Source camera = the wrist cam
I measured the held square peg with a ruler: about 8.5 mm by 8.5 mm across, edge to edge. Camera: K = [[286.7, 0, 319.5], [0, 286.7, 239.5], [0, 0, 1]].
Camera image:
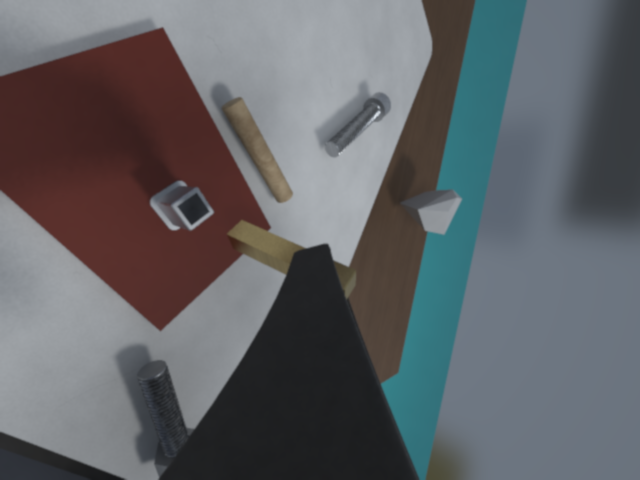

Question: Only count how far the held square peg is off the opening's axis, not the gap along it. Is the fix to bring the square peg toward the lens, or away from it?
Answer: Toward the lens, 10.8 mm.
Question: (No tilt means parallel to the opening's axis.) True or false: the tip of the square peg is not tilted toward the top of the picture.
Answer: False
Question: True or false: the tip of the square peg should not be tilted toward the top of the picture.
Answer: True
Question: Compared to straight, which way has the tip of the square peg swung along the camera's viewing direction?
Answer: Toward the camera
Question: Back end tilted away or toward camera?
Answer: away
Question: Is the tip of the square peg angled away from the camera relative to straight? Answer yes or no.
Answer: no
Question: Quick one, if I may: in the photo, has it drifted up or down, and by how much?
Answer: Down, 5.7 mm
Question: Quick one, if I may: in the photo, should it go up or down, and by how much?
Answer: Up, 5.7 mm
